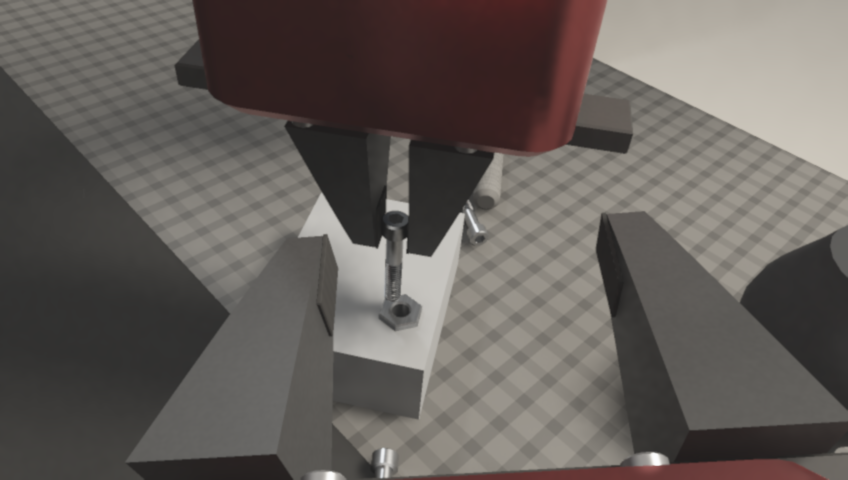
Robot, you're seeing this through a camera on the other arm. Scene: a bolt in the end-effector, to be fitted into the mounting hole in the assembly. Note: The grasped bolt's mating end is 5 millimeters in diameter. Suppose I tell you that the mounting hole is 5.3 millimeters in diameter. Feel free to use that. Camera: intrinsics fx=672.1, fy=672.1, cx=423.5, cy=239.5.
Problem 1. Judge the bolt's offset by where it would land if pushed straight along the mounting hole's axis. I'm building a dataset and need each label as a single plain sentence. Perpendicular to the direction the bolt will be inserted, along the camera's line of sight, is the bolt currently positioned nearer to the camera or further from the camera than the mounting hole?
It is positioned further from the camera.

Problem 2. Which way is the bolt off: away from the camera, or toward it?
away

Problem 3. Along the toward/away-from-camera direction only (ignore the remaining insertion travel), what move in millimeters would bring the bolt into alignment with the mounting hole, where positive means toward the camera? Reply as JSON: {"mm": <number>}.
{"mm": 2}

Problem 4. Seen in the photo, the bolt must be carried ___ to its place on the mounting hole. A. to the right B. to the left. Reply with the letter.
A
